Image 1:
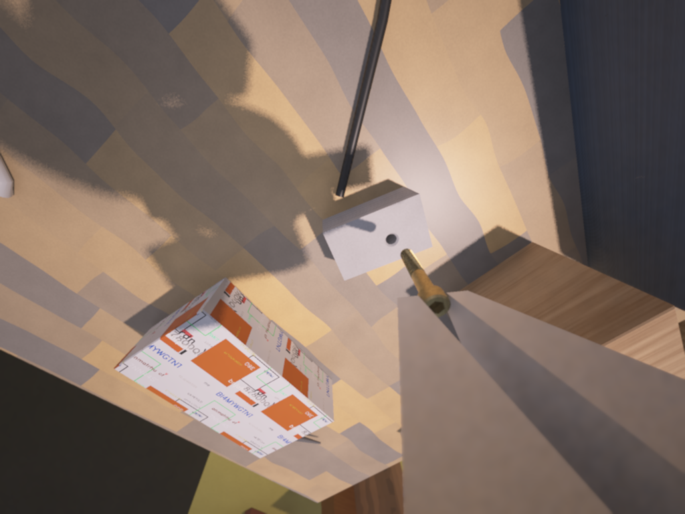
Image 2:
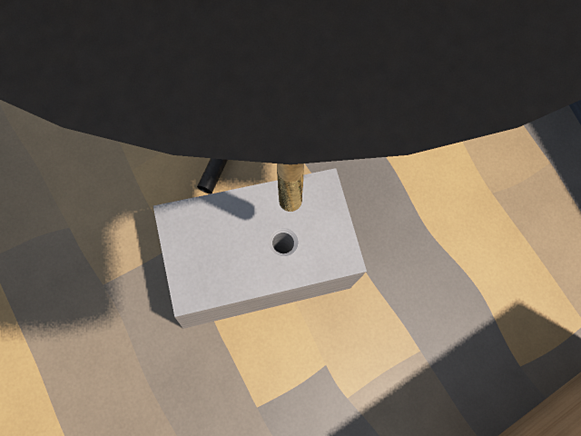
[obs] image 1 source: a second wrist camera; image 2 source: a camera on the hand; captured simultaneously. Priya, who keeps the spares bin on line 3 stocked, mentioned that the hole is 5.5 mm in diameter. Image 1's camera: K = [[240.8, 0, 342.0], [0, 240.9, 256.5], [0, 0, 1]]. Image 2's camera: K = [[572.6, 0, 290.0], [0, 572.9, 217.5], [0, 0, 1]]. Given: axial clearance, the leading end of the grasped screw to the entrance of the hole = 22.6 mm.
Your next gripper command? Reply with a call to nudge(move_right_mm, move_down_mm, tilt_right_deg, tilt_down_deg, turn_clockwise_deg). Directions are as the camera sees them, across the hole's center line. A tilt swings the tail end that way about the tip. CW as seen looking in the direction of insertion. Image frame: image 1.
nudge(0.6, 2.6, 5, -1, 0)
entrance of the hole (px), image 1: (391, 239)
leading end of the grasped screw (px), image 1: (406, 253)
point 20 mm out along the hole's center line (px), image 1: (404, 257)
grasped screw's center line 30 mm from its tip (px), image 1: (431, 298)
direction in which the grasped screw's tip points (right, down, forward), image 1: [0.00, -0.43, 0.90]
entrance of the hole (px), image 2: (283, 242)
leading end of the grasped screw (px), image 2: (290, 201)
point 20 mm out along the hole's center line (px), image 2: (290, 216)
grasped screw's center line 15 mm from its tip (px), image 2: (290, 174)
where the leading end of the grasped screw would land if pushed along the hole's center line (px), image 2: (282, 231)
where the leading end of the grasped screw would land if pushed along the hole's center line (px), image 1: (390, 234)
